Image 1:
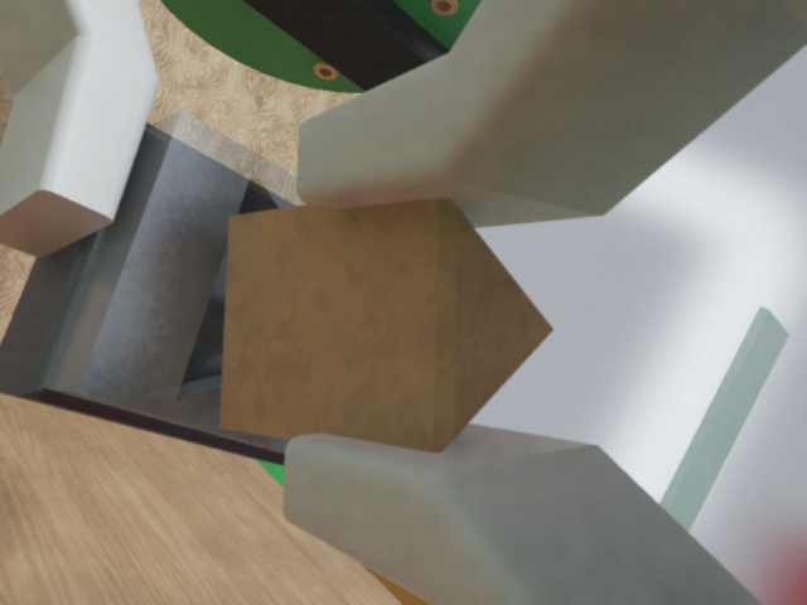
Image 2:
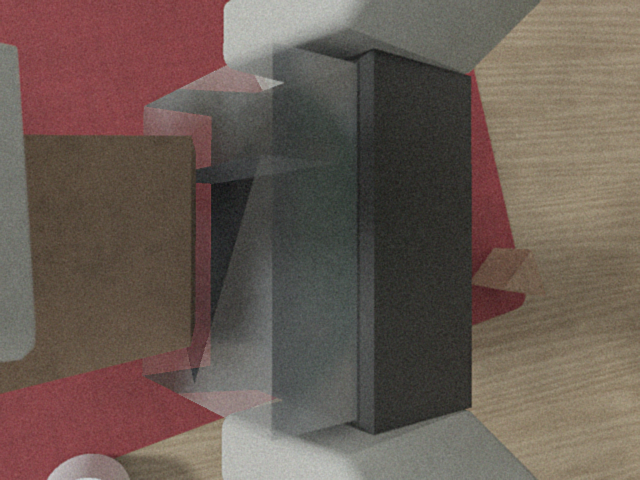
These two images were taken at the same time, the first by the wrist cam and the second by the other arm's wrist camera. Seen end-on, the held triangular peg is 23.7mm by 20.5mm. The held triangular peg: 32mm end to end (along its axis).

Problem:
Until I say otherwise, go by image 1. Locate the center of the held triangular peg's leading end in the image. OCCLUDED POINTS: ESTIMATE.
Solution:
[266, 323]
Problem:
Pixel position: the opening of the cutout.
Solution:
[274, 304]
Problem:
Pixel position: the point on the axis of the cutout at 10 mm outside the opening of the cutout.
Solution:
[322, 301]
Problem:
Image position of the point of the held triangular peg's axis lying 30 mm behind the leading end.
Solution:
[471, 324]
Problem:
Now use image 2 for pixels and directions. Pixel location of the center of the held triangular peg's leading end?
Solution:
[173, 231]
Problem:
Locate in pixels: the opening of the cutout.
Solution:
[195, 240]
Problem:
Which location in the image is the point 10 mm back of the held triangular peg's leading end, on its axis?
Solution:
[86, 240]
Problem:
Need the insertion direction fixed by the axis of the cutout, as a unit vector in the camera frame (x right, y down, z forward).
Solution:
[0.78, 0.01, 0.62]
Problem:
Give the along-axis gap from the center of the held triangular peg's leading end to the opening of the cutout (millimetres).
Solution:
1.4 mm
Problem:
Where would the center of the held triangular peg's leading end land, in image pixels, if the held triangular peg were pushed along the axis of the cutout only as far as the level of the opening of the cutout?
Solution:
[184, 231]
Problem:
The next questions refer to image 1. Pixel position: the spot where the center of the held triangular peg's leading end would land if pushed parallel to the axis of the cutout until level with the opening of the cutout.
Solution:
[259, 323]
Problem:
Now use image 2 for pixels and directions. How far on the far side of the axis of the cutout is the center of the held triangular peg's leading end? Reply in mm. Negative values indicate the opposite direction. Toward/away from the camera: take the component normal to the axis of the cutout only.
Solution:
2.9
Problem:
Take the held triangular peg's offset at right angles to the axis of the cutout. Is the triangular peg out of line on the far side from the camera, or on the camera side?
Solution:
On the far side from the camera, 2.9 mm.
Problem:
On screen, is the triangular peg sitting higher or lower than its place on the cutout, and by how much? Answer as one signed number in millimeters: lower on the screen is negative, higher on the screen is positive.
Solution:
+1.1 mm
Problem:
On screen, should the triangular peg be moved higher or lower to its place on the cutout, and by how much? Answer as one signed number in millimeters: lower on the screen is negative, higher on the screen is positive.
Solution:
-1.1 mm
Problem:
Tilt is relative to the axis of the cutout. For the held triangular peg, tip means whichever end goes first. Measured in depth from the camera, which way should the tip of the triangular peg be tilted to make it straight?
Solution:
Toward the camera
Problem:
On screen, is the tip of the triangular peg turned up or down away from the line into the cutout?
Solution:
up
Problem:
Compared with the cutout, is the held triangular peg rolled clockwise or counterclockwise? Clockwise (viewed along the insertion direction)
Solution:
counterclockwise
